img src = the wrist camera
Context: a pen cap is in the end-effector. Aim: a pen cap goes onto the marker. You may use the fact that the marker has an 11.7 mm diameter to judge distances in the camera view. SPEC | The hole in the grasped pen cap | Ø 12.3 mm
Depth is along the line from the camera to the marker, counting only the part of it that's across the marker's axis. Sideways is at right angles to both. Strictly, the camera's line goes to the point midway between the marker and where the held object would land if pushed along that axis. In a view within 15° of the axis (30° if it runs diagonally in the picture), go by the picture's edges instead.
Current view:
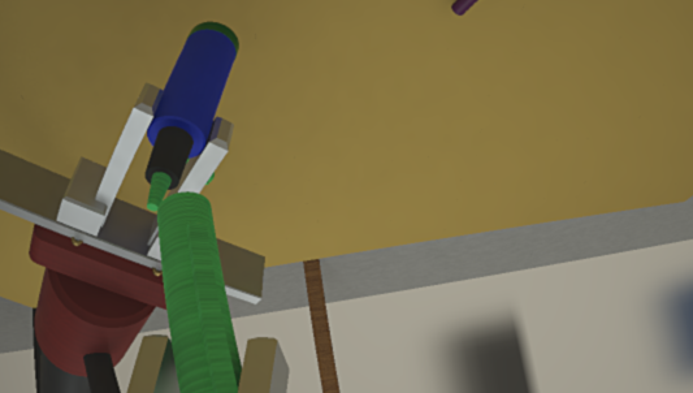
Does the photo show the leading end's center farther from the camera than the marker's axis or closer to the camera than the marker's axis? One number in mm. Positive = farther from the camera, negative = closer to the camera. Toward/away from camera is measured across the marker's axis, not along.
-8.8
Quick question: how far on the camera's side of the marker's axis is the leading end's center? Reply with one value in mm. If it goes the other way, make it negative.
8.8
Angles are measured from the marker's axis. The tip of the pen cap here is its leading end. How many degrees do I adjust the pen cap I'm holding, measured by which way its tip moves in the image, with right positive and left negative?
17°
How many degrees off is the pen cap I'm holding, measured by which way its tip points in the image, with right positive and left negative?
-17°
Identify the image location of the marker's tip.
(152, 207)
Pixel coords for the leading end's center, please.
(184, 209)
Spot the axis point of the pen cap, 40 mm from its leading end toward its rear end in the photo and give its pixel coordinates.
(205, 351)
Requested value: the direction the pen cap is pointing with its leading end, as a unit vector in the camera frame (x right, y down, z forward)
[-0.35, -0.82, 0.45]
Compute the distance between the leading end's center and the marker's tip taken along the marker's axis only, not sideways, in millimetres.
3.4 mm
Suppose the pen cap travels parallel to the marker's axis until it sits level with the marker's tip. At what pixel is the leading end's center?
(187, 199)
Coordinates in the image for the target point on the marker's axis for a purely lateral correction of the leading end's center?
(149, 217)
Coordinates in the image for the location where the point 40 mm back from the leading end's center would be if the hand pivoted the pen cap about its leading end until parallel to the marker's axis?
(150, 357)
